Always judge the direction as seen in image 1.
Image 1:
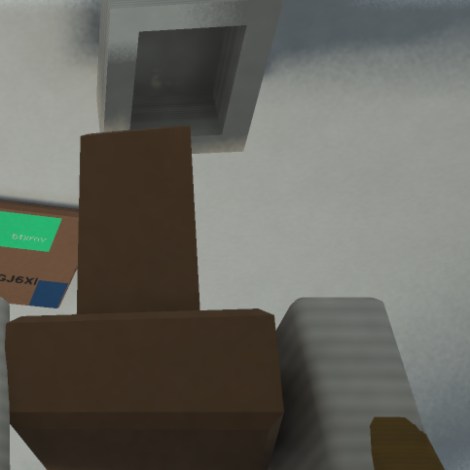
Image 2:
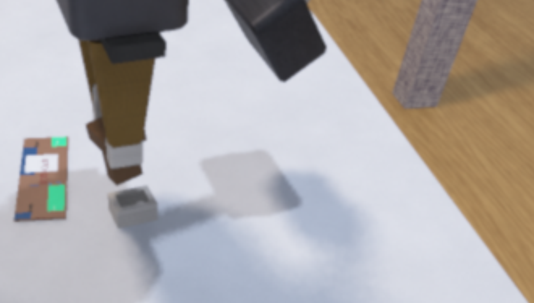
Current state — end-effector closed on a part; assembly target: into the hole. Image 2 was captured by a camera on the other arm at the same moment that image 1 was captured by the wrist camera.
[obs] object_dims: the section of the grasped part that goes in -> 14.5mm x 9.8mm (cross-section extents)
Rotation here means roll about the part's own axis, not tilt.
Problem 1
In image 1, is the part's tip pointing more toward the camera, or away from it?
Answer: Away
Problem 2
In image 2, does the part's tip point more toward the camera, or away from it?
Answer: Away
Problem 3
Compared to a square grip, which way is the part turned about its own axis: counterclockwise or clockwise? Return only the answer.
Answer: Counterclockwise
